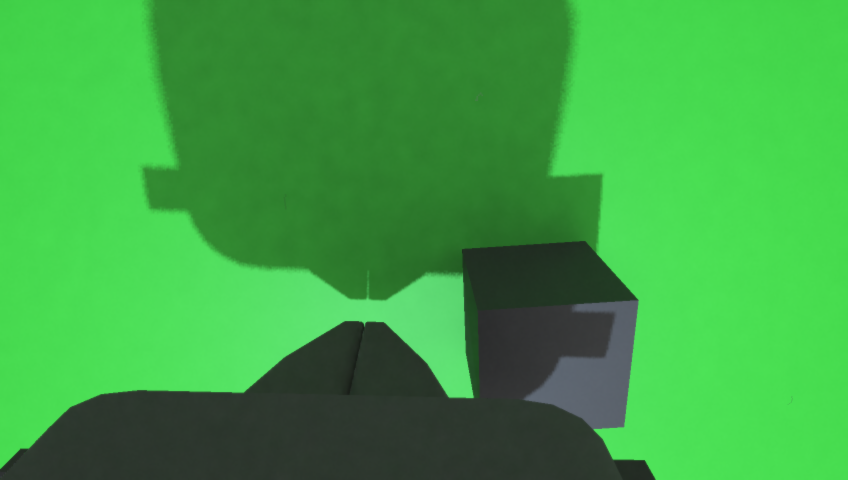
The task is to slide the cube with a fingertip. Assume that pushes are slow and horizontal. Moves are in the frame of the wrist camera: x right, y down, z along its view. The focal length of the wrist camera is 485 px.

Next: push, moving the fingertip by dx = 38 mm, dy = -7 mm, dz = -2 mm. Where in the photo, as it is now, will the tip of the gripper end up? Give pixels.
(504, 307)

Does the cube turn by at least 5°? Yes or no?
Yes

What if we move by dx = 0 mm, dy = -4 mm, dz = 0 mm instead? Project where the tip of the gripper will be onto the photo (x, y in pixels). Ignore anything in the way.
(364, 315)

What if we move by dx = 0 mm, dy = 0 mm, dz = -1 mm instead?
(363, 332)
